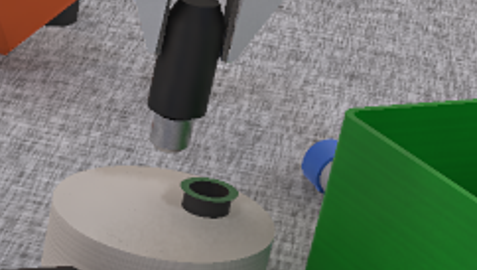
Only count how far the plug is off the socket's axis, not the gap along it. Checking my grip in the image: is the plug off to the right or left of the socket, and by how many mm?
Left, 16.0 mm

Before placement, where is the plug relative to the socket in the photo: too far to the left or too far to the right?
It's too far to the left.

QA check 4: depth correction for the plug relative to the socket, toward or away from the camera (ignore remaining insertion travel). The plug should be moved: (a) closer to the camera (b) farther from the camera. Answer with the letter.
b
